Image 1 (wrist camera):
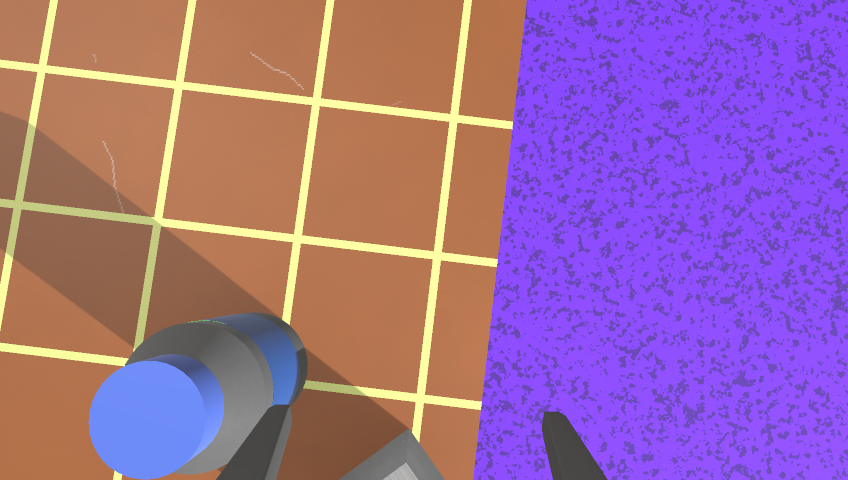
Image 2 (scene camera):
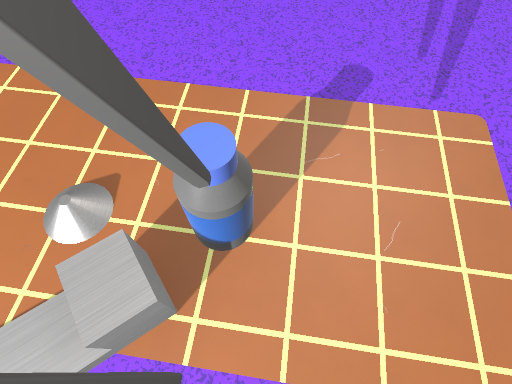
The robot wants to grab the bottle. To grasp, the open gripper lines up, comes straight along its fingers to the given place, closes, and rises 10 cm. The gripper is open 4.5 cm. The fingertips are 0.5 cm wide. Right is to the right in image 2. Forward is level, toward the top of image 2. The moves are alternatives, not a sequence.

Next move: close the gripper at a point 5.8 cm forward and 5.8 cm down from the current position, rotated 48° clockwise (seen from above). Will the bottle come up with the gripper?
Yes

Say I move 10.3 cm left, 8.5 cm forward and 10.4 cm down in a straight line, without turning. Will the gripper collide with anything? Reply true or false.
false

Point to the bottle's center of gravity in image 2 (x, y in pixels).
(217, 196)

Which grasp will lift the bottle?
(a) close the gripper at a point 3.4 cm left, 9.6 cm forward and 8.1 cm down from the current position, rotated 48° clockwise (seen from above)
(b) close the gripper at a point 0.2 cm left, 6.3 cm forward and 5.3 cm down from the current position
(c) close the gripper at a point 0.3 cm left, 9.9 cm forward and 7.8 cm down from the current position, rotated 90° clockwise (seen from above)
(b)

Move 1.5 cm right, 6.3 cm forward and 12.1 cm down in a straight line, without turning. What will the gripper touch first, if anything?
The bottle

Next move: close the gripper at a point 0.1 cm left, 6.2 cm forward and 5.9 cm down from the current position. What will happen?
It's held firmly, and lifts cleanly.

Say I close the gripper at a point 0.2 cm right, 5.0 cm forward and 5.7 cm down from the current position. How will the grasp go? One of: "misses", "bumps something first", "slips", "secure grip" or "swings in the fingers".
bumps something first

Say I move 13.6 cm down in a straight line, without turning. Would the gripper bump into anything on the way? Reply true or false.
true

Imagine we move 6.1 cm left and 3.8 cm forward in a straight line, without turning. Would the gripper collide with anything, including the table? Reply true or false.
false

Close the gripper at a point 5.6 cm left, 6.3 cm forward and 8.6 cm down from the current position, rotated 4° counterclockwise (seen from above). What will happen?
A finger hits the stepped steel block on the way in.

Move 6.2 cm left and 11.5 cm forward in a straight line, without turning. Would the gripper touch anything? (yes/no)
no
